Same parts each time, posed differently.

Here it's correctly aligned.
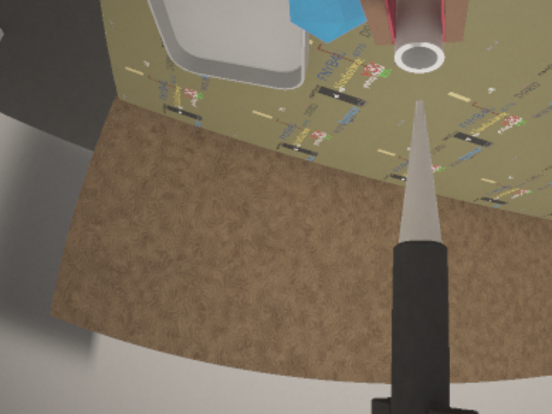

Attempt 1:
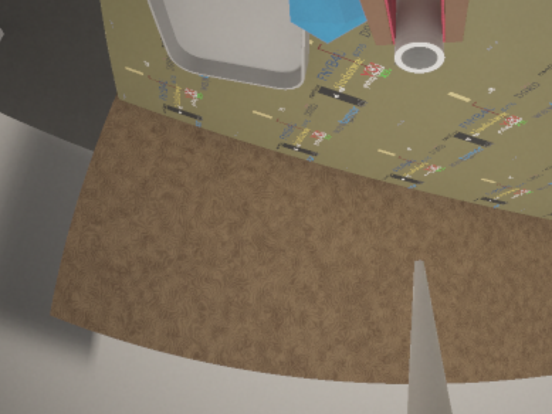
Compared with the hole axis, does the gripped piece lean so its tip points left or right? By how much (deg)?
Left, 4°

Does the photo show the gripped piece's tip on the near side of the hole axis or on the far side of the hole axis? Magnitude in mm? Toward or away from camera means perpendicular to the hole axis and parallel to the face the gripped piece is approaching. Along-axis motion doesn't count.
Near side, 3.5 mm
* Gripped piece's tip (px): (419, 261)
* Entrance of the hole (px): (419, 58)
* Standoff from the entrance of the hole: 68.2 mm

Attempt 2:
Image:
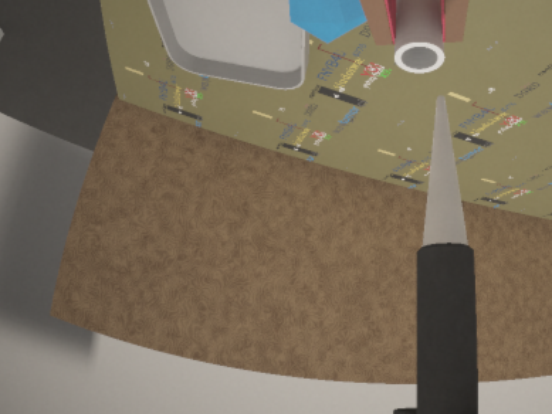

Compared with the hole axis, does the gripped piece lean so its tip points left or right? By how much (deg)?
0°

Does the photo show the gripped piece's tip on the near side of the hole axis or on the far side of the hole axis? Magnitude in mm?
Near side, 5.5 mm
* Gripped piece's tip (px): (440, 97)
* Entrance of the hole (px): (419, 58)
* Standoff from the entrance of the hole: 19.6 mm

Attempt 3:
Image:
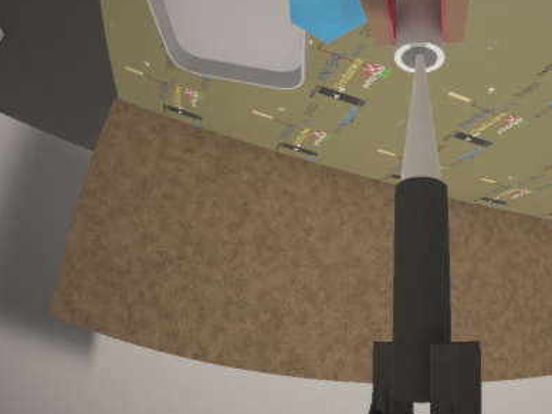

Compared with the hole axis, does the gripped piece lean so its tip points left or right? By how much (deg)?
0°

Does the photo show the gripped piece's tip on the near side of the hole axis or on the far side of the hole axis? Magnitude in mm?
Near side, 1.9 mm
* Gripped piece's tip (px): (420, 55)
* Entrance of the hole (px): (419, 58)
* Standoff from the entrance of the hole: 0.5 mm

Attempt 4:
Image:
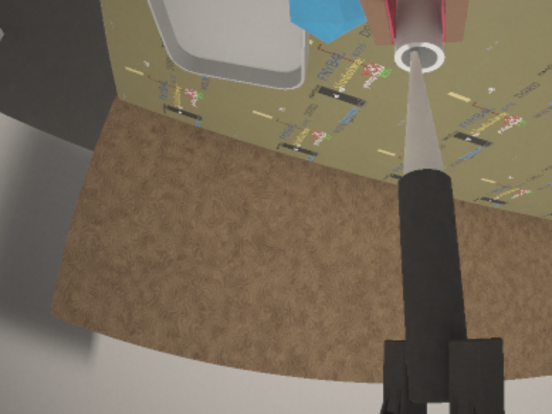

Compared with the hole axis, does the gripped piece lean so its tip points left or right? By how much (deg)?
Left, 3°

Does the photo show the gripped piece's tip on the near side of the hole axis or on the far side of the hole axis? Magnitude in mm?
Near side, 3.0 mm
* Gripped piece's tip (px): (414, 53)
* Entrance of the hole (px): (419, 58)
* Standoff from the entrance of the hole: 0.2 mm

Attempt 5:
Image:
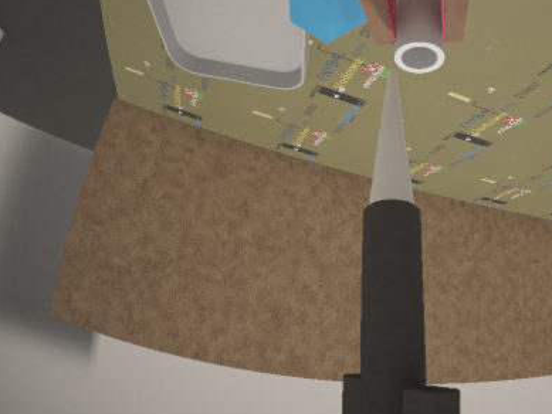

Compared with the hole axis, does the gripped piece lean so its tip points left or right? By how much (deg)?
Left, 2°

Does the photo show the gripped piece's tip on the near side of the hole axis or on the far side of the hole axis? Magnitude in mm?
Near side, 6.0 mm
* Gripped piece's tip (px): (392, 71)
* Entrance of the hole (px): (419, 58)
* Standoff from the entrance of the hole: 10.2 mm

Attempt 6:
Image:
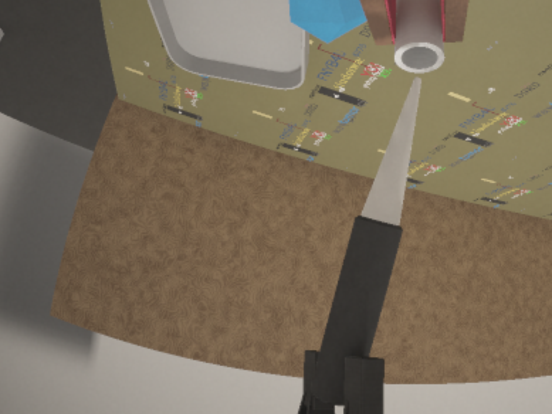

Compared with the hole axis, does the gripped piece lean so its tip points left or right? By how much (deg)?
Right, 14°

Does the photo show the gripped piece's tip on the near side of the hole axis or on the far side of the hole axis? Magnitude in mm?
Near side, 3.8 mm
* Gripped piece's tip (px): (418, 78)
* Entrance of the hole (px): (419, 58)
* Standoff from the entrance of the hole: 11.2 mm
